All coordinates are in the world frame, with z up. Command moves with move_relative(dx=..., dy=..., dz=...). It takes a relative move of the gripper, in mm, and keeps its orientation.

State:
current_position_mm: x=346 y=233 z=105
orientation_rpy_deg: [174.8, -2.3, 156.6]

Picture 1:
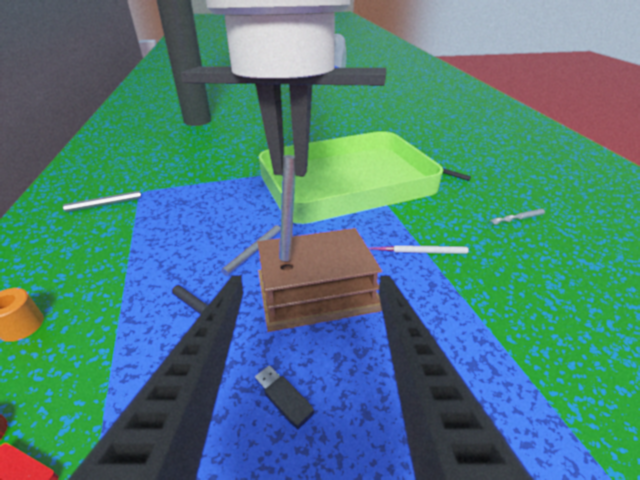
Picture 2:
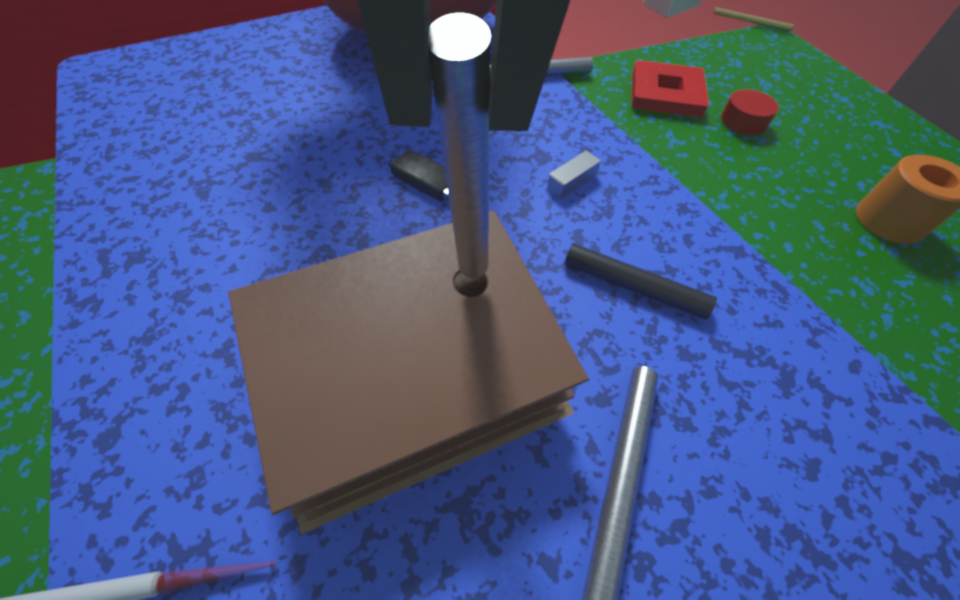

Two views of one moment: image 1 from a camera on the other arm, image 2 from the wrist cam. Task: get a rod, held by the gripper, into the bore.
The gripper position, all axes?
x=346 y=233 z=105

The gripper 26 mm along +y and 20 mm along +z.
move_relative(dx=0, dy=26, dz=20)
